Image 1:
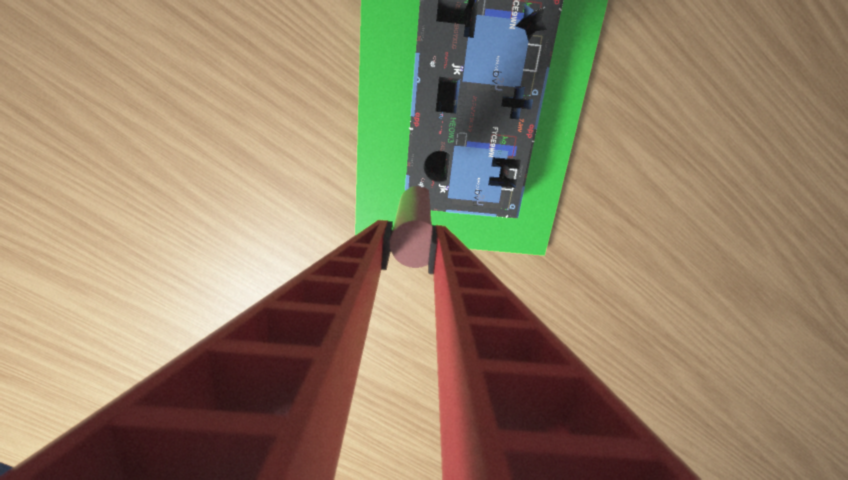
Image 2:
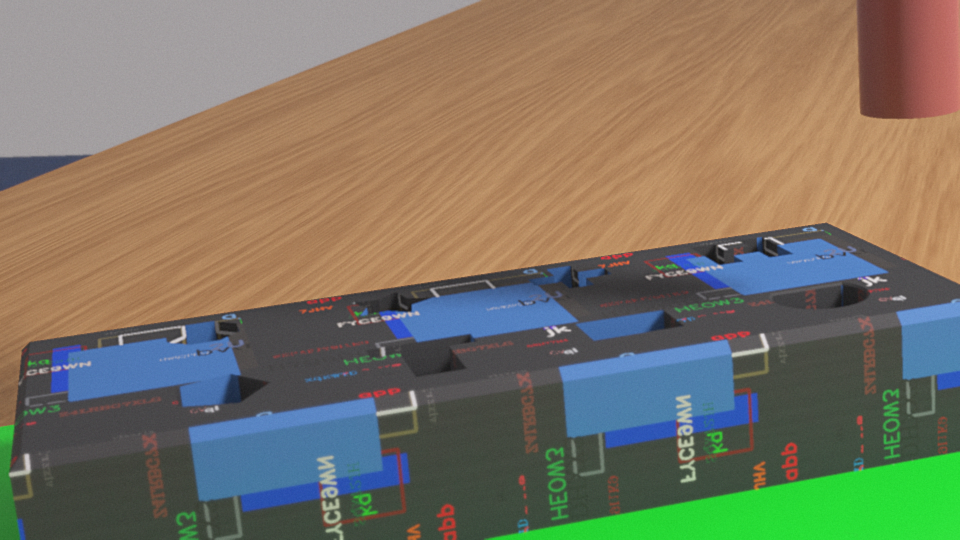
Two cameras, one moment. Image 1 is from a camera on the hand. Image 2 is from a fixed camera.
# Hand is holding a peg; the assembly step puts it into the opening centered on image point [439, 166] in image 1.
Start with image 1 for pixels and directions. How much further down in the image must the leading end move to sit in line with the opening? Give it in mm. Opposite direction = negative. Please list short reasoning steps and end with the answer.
Leading end at (417, 203), opening at (439, 166)
Gap along the axis ≈ 33.5 mm
Pushed straight in, it lands at (418, 187)
Its miss has a component of 21.3 px down in the image
Scale that way ≈ 1.8 px/mm
Offset = 21.3 / 1.8 = 11.8 mm
Answer: -11.8
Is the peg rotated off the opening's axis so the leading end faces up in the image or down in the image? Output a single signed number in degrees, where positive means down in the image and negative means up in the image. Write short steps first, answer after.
Leading end at (417, 203)
50 mm back along its center line: (415, 242)
If it were straight, that would be at (415, 242)
The difference has a component of 0.6 px up in the image
At about 2.83 px/mm, that's 0.6 / 2.83 = 0.2 mm
Its back end leans asin(0.2 / 50) = 0° that way
Answer: 0
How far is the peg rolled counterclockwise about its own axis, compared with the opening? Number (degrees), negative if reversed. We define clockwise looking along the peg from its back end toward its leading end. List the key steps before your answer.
Across its leading end, its midline runs from (403, 201) to (431, 204)
Matched to the opening, that would run from (403, 201) to (431, 204)
So it's rolled about 0°
Answer: 0
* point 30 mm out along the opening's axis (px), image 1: (442, 176)
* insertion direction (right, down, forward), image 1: [-0.01, -0.36, 0.93]
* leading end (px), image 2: (909, 109)
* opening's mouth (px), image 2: (819, 294)
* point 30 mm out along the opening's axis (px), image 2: (813, 130)
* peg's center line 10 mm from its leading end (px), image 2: (908, 51)
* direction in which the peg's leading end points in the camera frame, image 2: [0.09, 0.96, 0.26]
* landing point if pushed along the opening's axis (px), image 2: (913, 298)
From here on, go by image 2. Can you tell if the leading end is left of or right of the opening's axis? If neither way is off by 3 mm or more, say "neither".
right
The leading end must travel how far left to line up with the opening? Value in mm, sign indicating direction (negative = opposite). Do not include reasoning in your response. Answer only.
16.3
